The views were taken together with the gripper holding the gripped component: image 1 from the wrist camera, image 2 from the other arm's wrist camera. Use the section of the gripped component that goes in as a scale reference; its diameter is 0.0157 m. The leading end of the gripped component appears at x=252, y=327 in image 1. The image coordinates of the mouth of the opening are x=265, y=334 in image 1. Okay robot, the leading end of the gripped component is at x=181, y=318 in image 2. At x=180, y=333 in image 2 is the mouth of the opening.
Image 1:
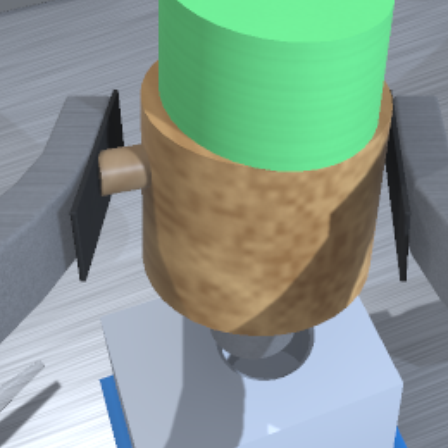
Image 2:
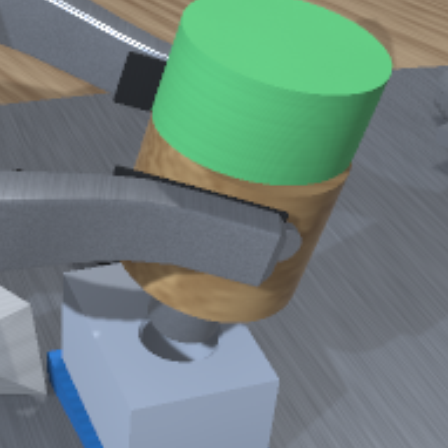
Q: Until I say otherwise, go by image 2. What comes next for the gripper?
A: Swing the gripped component's back end 12 deg left and 3 deg farther from the camera, pivoting on its tip. Move the gripped component 2 mm closer to the camera. Then slide it straight in.

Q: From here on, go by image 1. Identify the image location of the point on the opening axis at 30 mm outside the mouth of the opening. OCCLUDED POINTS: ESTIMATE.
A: x=262, y=234

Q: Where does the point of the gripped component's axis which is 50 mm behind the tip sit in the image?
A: x=267, y=99

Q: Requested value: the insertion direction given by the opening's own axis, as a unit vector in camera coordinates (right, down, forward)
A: [-0.01, 0.75, 0.66]

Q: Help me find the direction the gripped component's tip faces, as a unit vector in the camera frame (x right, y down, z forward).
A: [-0.07, 0.87, 0.49]

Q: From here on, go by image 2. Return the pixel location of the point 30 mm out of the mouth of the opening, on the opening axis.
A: x=191, y=220

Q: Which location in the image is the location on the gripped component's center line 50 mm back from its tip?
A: x=252, y=135

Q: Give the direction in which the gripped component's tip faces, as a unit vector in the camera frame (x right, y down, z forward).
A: [-0.25, 0.66, 0.71]

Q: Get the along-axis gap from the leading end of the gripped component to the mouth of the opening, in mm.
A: 2 mm

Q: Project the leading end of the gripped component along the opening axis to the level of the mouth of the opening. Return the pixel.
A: x=181, y=327

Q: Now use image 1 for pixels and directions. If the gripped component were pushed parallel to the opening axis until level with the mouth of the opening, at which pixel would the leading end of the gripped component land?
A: x=252, y=334
